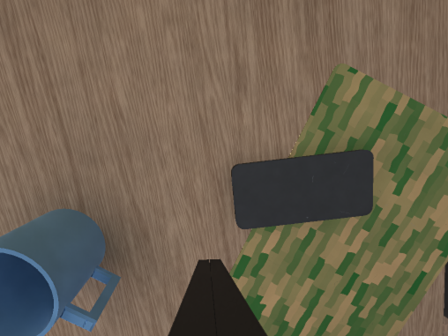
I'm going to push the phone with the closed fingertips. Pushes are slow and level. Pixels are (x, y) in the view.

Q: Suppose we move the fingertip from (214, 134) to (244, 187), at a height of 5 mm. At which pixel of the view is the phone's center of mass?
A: (302, 189)

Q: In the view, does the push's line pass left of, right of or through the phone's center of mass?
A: Left of it

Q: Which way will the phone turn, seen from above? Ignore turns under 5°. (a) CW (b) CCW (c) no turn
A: b
